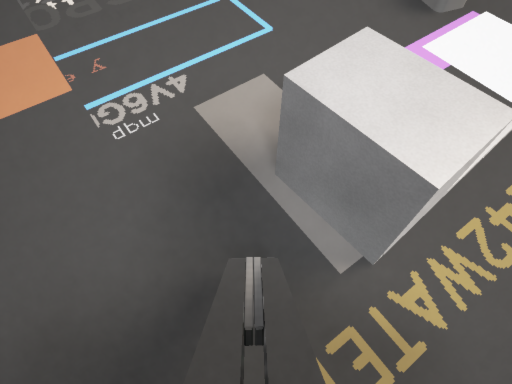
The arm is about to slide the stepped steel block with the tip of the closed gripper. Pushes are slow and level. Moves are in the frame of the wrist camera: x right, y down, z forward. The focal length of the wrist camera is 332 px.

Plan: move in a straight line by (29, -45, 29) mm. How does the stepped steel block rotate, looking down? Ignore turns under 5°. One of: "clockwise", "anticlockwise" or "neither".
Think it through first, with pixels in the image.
The push goes from (253, 264) to (326, 132).
In the image, it goes mostly up.
The center of mass is at (386, 142). Projected to the push's height, it's at (380, 153).
The push's line passes left of the center of mass.
Pushing up, left of the center of mass, turns it clockwise.
Answer: clockwise
